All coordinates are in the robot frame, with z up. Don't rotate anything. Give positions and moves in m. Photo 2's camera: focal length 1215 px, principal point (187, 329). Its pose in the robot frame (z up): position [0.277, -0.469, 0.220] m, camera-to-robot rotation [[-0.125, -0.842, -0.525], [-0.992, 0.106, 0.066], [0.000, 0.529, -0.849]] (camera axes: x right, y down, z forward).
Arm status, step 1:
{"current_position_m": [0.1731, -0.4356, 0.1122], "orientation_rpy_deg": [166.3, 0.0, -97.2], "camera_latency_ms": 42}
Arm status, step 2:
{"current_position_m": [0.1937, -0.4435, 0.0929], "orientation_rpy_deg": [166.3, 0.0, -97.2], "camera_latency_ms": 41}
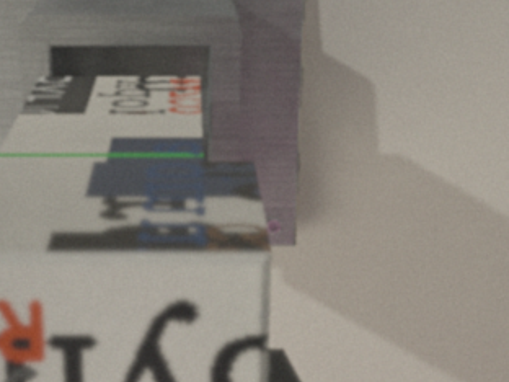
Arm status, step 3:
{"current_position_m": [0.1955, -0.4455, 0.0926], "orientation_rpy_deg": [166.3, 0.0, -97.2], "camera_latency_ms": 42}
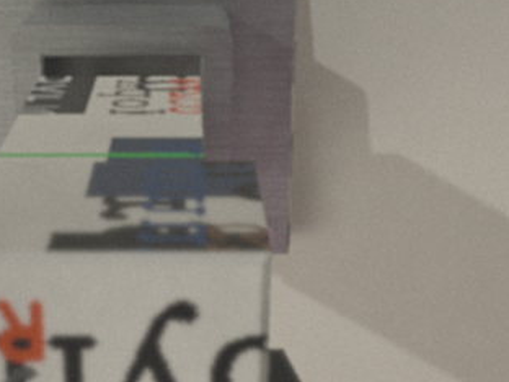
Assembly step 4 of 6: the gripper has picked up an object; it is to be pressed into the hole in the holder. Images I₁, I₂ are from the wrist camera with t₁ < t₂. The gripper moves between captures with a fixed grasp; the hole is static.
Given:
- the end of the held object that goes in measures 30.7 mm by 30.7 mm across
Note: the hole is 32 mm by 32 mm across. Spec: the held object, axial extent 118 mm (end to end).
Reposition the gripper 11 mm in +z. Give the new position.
[0.1955, -0.4455, 0.1036]

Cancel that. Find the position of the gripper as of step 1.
[0.1731, -0.4356, 0.1122]
